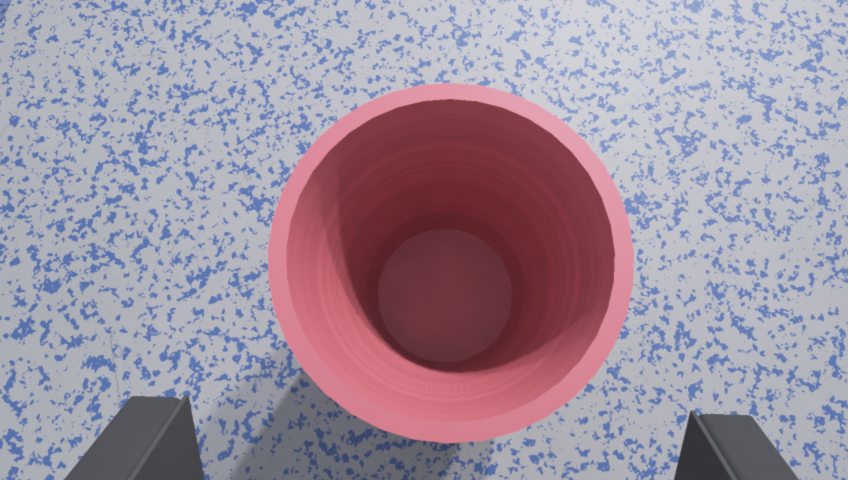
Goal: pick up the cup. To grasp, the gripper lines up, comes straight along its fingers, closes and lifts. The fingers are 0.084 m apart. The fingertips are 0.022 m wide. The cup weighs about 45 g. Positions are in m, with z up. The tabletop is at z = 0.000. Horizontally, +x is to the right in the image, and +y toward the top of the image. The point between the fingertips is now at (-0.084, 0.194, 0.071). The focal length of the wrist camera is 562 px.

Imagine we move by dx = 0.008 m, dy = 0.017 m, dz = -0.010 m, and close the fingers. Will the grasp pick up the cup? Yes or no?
Yes

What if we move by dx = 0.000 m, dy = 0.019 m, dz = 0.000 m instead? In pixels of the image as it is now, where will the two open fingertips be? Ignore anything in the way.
(207, 337) and (667, 350)
